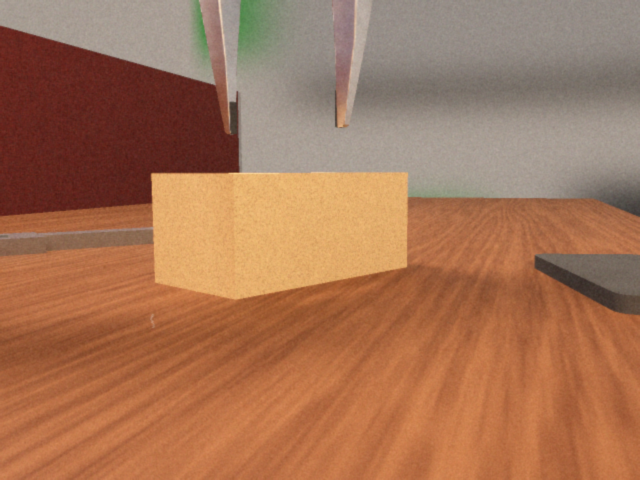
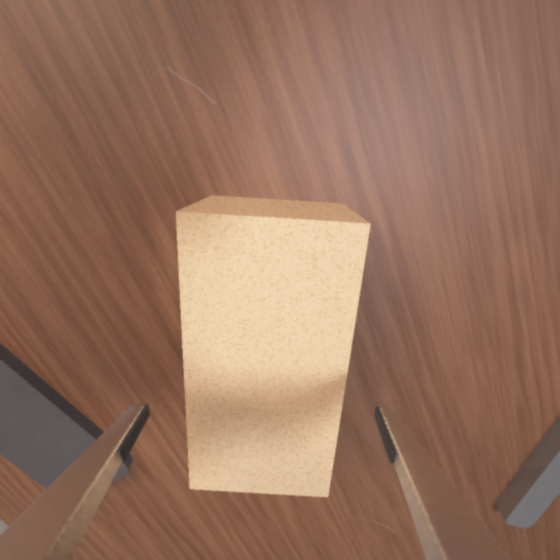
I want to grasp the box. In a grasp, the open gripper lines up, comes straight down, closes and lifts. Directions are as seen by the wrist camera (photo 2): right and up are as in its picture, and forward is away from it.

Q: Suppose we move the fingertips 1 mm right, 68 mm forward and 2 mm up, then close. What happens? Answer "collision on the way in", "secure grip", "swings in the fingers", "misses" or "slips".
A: secure grip

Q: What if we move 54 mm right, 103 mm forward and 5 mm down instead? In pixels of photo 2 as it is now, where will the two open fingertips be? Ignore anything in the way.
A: (279, 360) and (407, 361)

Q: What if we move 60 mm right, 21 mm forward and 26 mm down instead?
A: (291, 446) and (487, 449)

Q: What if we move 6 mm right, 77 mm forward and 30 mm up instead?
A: (206, 315) and (349, 316)

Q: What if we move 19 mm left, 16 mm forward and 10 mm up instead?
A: (123, 373) and (323, 375)

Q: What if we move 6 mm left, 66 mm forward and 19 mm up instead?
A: (183, 336) and (333, 337)

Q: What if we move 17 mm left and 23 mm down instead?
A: (109, 463) and (333, 466)

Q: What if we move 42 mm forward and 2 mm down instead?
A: (180, 382) and (352, 384)

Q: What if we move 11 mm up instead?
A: (149, 383) and (374, 385)
